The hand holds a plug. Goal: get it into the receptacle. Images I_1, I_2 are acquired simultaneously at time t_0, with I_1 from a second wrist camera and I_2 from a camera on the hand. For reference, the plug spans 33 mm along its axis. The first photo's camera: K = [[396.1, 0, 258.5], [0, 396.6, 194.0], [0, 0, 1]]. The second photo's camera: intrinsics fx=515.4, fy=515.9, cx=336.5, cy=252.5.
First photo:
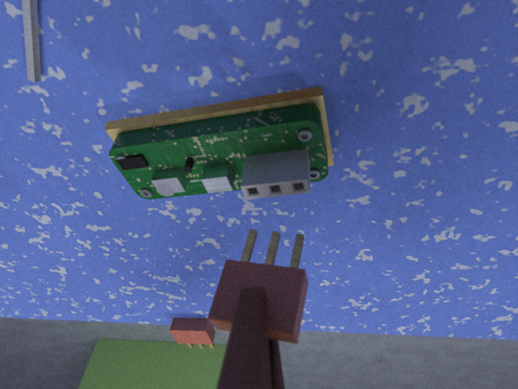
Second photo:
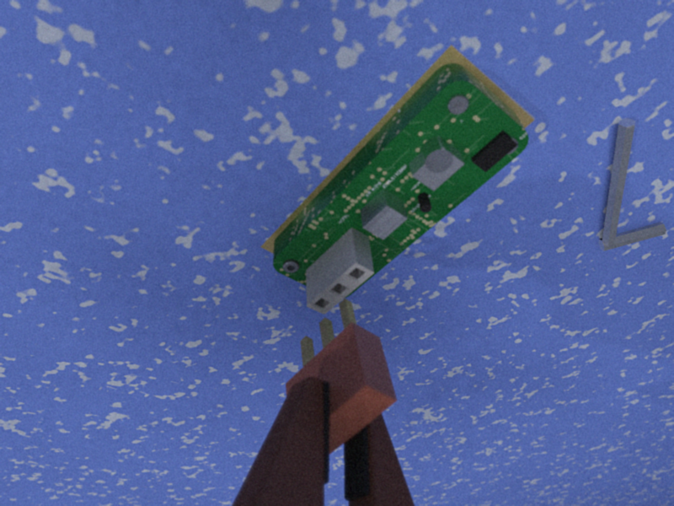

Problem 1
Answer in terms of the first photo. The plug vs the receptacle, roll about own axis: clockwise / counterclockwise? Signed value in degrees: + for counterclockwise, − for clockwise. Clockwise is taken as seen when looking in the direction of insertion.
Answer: -3
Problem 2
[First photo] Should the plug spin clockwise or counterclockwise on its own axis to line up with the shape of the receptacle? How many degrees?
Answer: counterclockwise, 3 deg
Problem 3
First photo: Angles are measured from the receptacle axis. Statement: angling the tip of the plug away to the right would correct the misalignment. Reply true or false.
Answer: false
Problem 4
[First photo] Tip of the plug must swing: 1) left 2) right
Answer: 1
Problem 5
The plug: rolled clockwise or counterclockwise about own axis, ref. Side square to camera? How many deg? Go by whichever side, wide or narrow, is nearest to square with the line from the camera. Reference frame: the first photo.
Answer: counterclockwise, 17 deg
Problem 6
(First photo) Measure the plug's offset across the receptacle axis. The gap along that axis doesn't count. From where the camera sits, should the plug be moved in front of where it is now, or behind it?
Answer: in front
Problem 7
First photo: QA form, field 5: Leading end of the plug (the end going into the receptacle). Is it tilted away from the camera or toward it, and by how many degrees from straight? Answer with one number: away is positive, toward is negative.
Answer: -5°
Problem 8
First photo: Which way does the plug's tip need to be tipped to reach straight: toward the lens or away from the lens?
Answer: Away from the lens, by 5°.
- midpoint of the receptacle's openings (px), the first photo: (275, 189)
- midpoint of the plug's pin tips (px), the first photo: (276, 233)
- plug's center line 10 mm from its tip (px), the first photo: (269, 260)
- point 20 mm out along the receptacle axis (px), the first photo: (271, 238)
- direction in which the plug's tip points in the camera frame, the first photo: [0.24, -0.79, 0.56]
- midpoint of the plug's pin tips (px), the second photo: (325, 321)
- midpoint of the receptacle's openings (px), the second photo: (339, 290)
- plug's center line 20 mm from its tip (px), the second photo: (334, 380)
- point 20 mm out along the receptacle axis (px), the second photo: (343, 347)
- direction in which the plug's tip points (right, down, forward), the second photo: [-0.13, -0.58, 0.80]
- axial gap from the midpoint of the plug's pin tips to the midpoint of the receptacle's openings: 14 mm
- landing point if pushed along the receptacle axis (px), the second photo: (323, 282)
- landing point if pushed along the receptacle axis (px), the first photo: (278, 200)
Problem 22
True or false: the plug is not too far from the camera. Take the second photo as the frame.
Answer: True
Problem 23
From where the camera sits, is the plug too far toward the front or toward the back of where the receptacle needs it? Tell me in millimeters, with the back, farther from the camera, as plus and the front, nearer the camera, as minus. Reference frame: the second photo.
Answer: -4 mm
